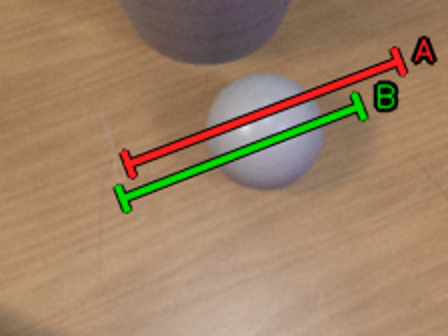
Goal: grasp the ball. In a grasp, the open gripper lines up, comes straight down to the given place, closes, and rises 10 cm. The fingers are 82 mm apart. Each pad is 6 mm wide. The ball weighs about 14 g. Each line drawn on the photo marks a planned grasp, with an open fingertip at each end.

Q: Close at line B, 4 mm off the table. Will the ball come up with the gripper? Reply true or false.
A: true
